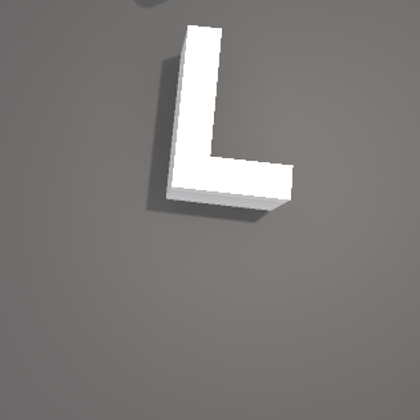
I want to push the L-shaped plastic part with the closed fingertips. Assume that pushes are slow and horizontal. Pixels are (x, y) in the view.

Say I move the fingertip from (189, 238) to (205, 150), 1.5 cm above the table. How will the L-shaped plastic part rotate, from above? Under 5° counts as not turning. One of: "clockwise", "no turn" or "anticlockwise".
no turn
